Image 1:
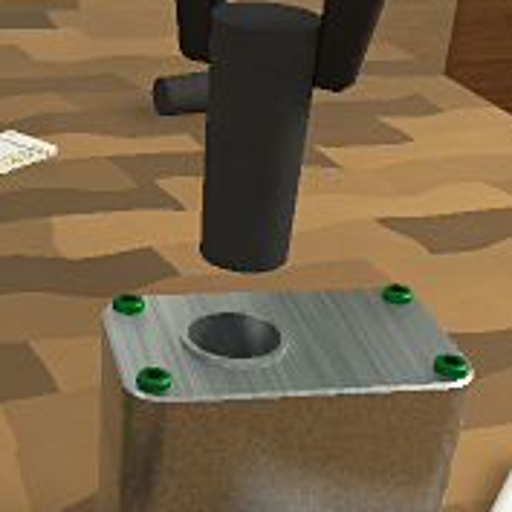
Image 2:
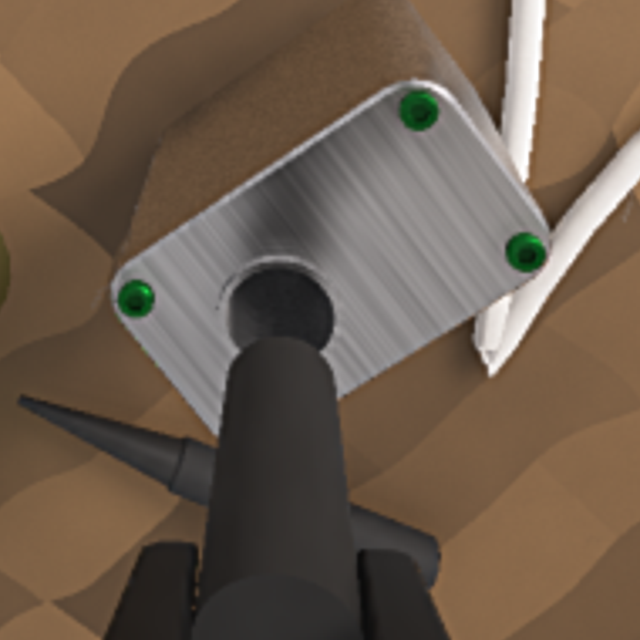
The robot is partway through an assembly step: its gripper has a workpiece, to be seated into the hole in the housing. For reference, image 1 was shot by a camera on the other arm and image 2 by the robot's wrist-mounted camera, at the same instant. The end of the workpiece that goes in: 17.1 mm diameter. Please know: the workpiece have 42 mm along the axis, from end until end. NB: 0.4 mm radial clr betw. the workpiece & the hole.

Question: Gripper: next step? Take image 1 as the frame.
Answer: It's lined up and straight, so guide it straight in.
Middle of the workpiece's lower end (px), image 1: x=243, y=253
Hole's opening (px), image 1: x=234, y=334
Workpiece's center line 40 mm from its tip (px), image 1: x=266, y=28
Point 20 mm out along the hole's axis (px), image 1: x=243, y=237
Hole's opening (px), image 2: x=279, y=318
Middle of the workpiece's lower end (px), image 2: x=280, y=386
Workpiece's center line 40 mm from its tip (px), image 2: x=277, y=632
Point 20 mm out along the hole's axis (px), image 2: x=278, y=399
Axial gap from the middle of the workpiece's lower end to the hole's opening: 16.9 mm
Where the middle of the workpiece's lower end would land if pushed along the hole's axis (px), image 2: x=281, y=318
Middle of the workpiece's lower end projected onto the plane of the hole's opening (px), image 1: x=235, y=335
